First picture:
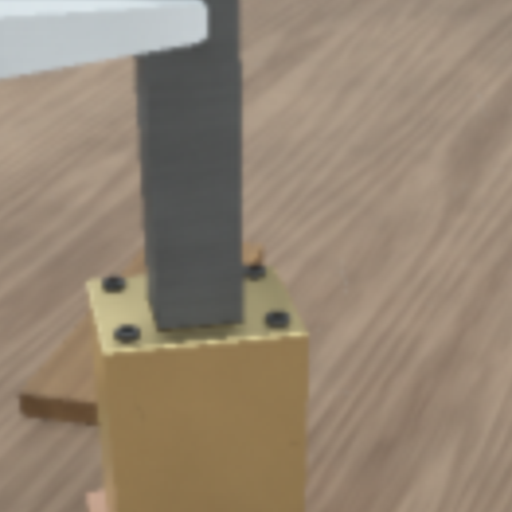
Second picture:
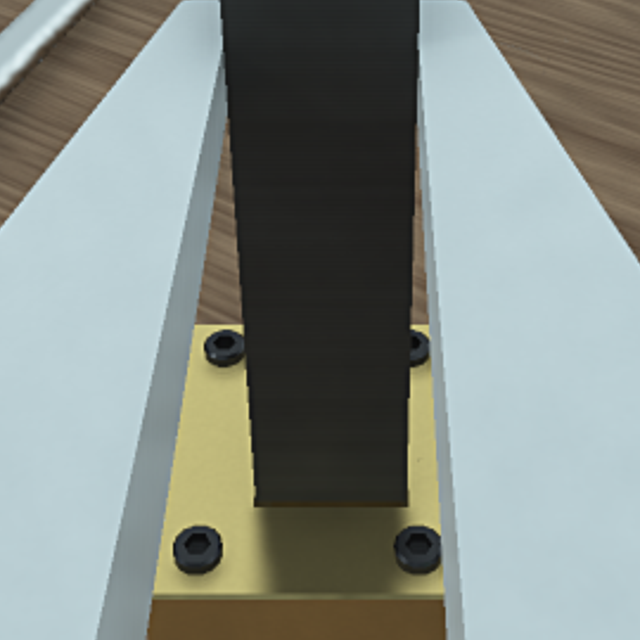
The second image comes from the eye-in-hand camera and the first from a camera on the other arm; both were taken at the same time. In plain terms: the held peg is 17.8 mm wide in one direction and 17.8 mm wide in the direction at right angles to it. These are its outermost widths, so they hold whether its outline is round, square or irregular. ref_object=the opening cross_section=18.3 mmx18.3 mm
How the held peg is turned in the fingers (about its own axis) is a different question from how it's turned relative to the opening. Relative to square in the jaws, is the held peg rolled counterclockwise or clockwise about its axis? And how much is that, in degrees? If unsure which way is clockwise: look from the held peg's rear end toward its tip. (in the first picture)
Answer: 0.0°
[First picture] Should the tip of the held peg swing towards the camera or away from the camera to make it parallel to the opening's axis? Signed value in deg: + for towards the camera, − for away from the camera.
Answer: 0.0
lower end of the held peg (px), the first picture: (194,309)
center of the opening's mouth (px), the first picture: (194,309)
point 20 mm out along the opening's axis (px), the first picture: (191,217)
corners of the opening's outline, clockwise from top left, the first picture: (145,295), (229,288), (245,324), (157,332)
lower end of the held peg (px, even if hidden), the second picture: (332,444)
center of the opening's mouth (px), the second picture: (332,444)
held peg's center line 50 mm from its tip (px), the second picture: (326,110)
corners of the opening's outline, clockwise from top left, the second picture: (264,388), (404,388), (408,507), (253,507)
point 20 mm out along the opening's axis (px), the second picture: (330,326)
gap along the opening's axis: 0.1 mm
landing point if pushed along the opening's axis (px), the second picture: (332,444)
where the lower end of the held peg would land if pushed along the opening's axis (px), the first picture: (194,309)
